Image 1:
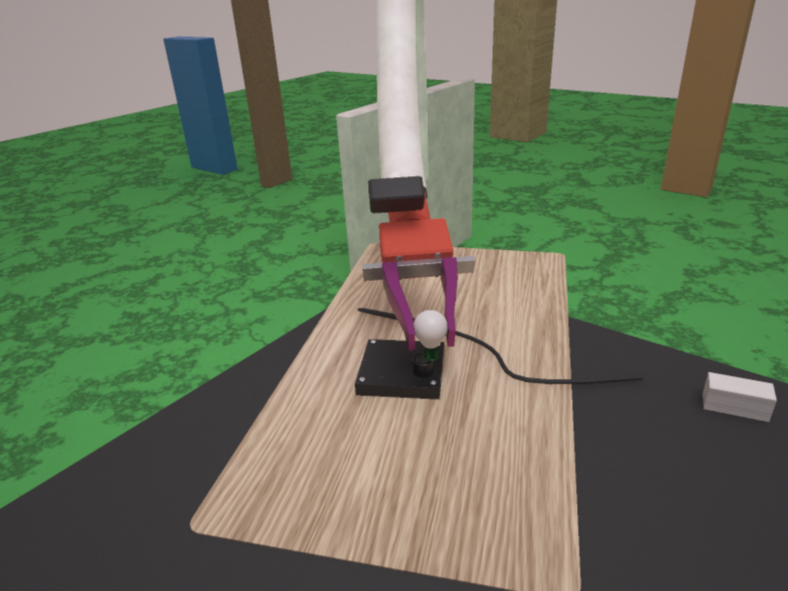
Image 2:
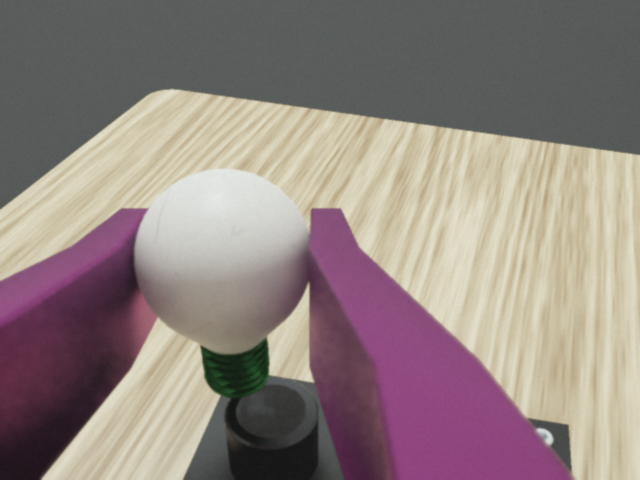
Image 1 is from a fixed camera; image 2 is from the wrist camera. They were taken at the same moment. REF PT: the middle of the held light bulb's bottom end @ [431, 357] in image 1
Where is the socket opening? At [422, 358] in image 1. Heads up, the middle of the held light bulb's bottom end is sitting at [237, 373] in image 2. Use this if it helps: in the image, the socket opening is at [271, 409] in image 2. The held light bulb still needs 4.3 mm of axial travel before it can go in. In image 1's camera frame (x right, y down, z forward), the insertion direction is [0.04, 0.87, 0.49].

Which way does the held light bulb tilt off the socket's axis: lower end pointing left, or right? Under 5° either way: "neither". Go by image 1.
neither

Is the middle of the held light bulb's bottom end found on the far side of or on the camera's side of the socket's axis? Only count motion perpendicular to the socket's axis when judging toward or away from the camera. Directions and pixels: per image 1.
camera's side

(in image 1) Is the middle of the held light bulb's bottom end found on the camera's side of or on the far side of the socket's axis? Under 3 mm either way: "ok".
camera's side

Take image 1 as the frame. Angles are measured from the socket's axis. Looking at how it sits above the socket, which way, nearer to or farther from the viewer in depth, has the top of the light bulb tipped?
Away from the viewer

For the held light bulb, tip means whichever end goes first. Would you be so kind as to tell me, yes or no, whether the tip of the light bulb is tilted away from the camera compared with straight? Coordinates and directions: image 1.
No
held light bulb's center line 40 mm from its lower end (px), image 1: [429, 313]
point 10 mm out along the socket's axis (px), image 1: [422, 348]
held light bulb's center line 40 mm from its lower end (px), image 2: [217, 193]
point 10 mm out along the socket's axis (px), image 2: [269, 369]
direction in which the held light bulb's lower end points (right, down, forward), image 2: [0.00, 0.77, 0.64]
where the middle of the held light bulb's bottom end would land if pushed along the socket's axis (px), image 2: [238, 390]
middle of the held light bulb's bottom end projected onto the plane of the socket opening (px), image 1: [431, 361]

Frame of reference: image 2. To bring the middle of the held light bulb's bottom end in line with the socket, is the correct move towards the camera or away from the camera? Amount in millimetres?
towards, 5.5 mm

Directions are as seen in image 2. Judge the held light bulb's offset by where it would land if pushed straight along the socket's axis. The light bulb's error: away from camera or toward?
Away from the camera.
